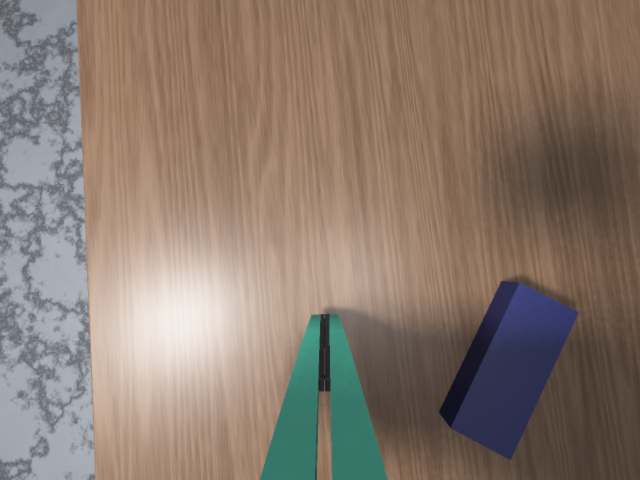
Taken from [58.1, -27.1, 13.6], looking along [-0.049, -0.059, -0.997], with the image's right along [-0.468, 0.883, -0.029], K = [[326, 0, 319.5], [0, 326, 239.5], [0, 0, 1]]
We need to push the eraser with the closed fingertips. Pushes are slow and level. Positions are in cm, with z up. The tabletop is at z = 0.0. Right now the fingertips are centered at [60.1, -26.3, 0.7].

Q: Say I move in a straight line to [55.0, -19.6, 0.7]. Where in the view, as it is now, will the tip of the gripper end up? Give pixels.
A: [539, 282]

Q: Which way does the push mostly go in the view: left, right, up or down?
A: right

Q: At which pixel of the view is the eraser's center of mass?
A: [505, 364]

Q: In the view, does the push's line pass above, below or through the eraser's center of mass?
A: Above it

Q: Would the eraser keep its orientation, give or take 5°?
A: No
